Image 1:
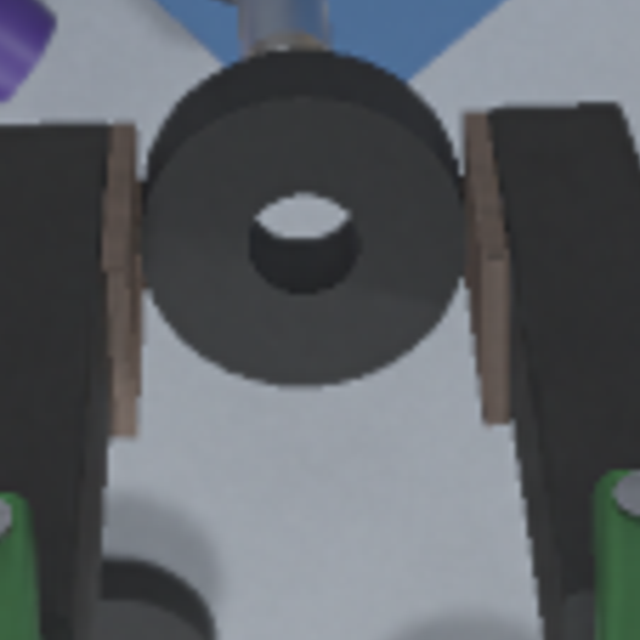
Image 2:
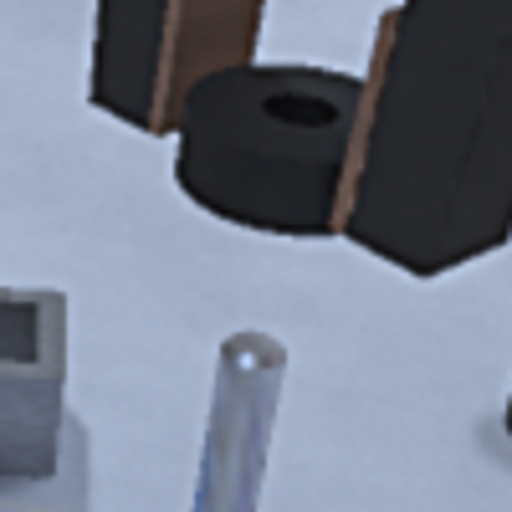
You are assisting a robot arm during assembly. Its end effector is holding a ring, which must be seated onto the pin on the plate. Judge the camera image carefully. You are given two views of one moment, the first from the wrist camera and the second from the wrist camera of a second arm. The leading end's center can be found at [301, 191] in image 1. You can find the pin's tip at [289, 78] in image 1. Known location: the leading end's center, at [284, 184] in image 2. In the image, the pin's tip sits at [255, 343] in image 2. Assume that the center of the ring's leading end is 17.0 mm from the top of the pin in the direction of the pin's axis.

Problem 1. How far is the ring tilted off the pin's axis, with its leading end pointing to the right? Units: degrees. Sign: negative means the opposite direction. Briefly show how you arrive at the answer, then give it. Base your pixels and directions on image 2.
Leading end at [284, 184]
10 mm back along its center line: [307, 81]
If it were straight, that would be at [304, 80]
The difference has a component of 3.0 px to the right
At about 11.67 px/mm, that's 3.0 / 11.67 = 0.3 mm
Its tail end leans asin(0.3 / 10) = 2° that way, so its leading end points to the left
=> -2
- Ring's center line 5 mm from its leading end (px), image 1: [303, 227]
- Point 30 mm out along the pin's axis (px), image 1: [312, 289]
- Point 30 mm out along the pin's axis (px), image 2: [310, 47]
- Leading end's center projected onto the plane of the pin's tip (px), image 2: [255, 343]
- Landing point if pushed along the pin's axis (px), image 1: [289, 78]
